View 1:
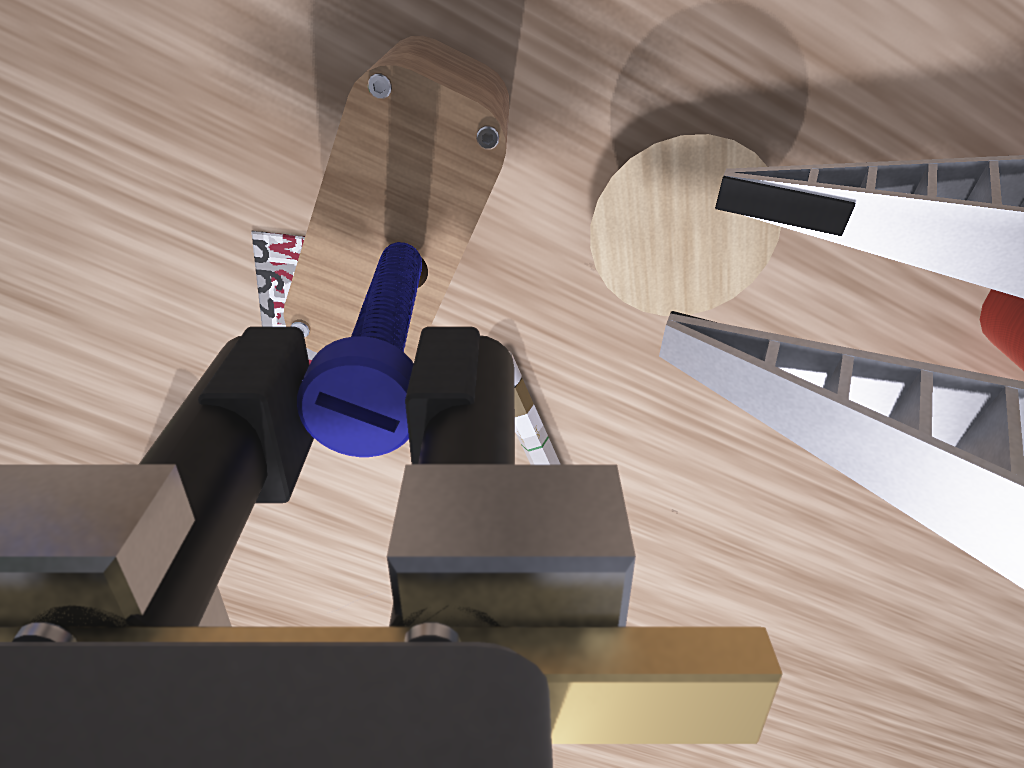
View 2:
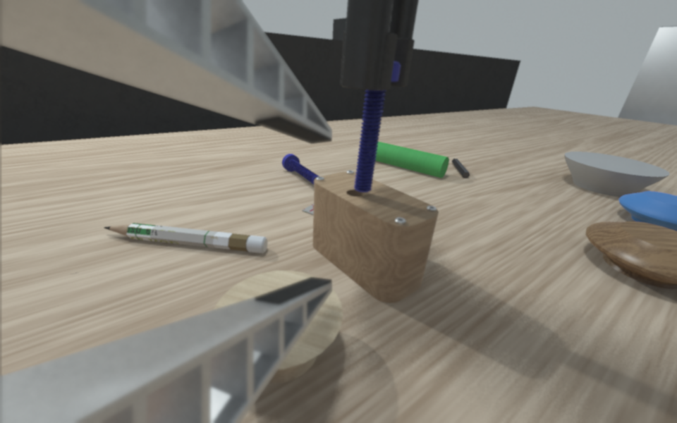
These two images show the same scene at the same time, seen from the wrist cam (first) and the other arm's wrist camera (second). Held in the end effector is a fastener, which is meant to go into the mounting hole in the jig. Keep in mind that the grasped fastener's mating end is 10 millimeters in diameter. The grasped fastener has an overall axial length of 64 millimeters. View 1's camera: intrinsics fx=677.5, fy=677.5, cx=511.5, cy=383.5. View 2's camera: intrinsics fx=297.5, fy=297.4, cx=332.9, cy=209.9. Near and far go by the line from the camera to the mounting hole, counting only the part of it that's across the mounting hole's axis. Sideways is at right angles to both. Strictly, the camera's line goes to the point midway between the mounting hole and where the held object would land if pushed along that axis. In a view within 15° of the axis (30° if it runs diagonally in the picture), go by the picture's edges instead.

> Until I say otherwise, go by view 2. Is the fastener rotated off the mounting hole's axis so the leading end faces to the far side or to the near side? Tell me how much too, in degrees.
far side, 3°

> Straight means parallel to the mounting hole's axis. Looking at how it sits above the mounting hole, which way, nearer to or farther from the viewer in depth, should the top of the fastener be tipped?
Away from the viewer

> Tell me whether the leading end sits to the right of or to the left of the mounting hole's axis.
right

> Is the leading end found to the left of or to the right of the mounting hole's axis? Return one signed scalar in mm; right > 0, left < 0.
4

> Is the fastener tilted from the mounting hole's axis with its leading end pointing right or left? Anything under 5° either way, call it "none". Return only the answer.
none

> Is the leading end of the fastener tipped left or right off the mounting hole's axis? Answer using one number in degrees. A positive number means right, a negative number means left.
-1

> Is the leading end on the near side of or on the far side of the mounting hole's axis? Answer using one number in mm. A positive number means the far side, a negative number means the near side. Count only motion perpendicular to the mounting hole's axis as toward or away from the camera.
-1
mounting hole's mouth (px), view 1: (406, 270)
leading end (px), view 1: (401, 261)
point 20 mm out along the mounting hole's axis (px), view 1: (393, 309)
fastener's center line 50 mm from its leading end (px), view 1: (370, 368)
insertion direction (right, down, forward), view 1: [0.01, -0.56, 0.83]
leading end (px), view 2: (362, 188)
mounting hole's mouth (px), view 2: (355, 193)
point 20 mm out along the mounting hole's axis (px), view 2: (358, 158)
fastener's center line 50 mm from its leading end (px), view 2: (375, 92)
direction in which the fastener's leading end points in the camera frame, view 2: [-0.07, 0.86, 0.50]
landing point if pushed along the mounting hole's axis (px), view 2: (362, 194)
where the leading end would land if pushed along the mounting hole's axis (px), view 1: (403, 255)
